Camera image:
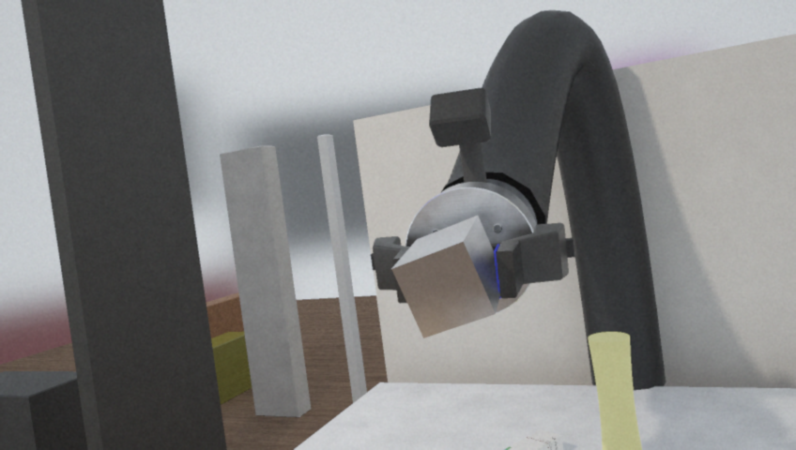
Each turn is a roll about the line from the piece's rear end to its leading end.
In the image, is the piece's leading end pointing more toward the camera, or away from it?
Toward

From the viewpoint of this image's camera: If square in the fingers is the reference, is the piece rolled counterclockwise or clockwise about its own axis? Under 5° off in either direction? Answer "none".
Counterclockwise

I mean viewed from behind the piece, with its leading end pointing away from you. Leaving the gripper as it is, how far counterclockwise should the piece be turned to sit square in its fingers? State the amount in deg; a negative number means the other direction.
17
